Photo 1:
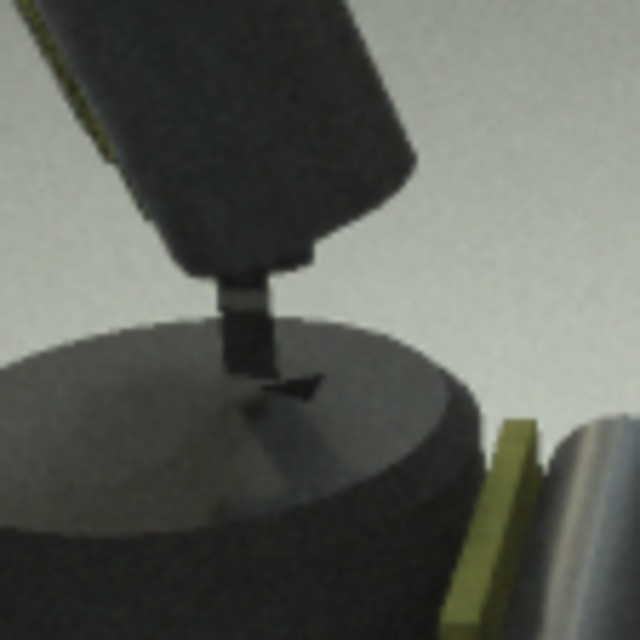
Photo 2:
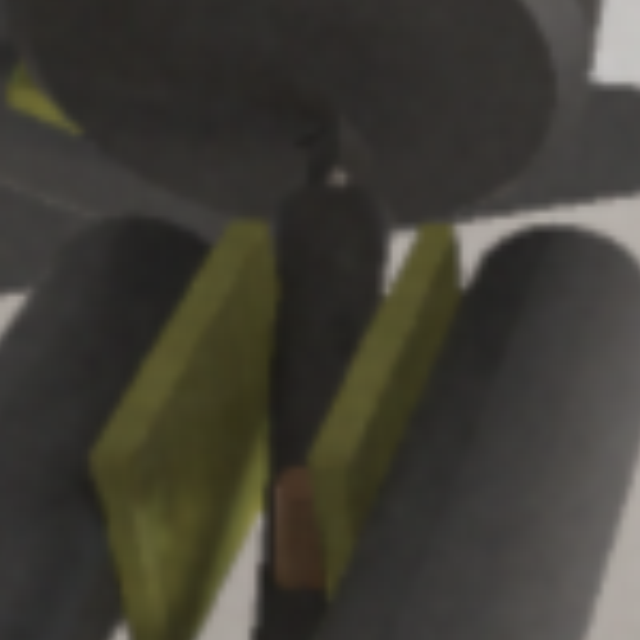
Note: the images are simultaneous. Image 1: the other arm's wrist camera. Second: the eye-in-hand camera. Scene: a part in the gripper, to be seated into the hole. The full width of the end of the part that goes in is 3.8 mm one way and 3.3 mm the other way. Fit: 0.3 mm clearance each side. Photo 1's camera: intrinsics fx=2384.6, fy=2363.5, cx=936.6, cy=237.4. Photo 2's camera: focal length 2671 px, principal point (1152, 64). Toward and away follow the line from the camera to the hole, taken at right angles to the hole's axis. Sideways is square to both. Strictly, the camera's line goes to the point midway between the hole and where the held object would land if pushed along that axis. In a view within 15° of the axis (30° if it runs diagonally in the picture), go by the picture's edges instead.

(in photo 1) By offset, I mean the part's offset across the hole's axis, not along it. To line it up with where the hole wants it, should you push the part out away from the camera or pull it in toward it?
Pull in
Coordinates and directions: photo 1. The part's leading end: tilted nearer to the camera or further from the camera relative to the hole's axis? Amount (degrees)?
nearer, 6°
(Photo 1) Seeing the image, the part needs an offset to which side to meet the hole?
The right
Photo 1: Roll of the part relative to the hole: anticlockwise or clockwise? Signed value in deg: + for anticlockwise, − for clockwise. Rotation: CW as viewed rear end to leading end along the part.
+17
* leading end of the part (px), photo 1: (260, 373)
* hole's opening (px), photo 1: (297, 387)
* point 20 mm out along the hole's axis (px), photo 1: (266, 95)
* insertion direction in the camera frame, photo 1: [0.00, 0.94, 0.35]
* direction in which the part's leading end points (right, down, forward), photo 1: [0.03, 0.97, 0.25]
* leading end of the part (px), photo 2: (340, 134)
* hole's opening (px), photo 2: (331, 143)
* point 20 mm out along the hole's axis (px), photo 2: (273, 389)
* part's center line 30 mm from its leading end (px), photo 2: (310, 529)
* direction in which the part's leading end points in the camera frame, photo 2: [-0.14, -0.74, 0.66]
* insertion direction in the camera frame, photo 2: [-0.03, -0.73, 0.69]
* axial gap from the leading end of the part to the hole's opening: 1.0 mm
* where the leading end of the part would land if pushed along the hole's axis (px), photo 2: (343, 123)
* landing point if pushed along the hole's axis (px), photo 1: (262, 387)
